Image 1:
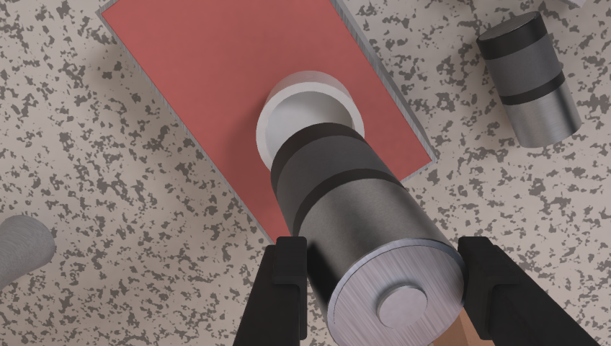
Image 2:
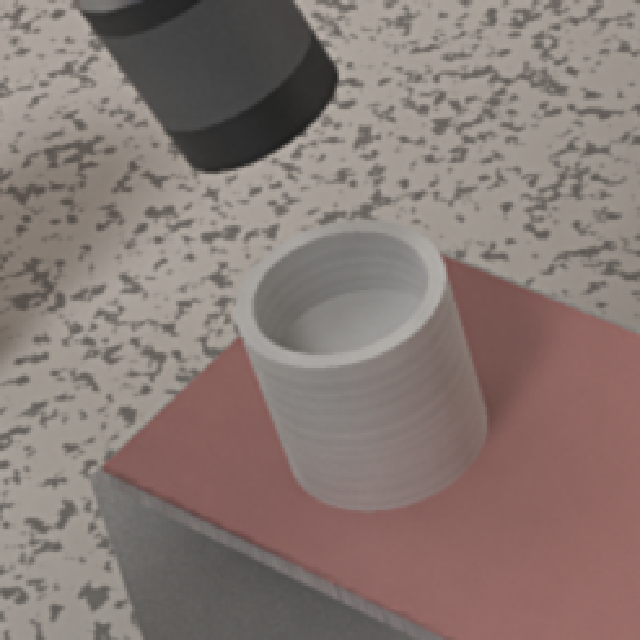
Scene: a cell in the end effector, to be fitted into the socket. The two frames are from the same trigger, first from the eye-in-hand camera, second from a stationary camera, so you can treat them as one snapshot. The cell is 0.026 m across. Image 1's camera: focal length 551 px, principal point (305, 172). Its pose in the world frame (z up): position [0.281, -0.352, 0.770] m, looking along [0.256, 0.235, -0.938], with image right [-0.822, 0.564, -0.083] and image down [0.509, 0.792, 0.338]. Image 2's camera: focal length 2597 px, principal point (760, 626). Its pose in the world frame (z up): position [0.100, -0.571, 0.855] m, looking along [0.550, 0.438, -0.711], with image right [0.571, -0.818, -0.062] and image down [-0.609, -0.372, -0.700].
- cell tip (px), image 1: (321, 170)
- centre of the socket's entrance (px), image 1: (310, 136)
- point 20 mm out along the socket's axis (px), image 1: (310, 152)
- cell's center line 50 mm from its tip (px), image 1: (400, 303)
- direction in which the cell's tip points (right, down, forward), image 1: [-0.24, -0.45, 0.86]
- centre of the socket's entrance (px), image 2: (340, 291)
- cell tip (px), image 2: (263, 116)
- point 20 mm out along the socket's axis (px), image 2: (307, 194)
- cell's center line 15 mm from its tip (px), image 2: (207, 34)
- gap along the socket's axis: 35.6 mm
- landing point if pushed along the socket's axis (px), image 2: (323, 295)
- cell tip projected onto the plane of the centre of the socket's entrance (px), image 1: (318, 138)
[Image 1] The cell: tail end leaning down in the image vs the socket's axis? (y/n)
yes
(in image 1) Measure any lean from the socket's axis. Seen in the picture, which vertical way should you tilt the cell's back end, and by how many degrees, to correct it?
Up, 10.8°
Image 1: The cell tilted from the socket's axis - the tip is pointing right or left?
left
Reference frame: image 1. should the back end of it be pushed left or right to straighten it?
left
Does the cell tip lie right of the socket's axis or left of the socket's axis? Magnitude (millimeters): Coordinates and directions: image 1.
right, 2.6 mm
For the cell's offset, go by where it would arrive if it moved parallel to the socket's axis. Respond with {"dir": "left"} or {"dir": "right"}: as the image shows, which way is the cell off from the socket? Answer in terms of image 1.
{"dir": "right"}
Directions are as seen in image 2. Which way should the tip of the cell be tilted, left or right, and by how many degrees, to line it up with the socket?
Left, 14.4 degrees
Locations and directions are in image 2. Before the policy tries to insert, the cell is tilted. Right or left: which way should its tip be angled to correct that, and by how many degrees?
Left, 14.4 degrees
